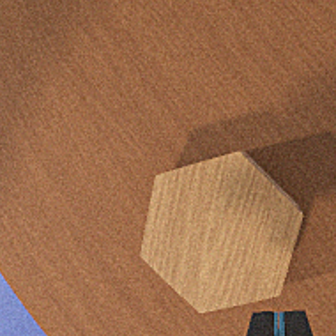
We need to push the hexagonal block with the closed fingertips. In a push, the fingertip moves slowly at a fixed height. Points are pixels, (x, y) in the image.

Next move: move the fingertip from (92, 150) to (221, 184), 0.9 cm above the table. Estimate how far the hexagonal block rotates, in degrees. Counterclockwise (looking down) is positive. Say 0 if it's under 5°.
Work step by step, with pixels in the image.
In the image, it goes mostly right.
The center of mass is at (221, 230).
The push's line passes above the center of mass.
Pushing right, above the center of mass, turns it clockwise.
Answer: -45
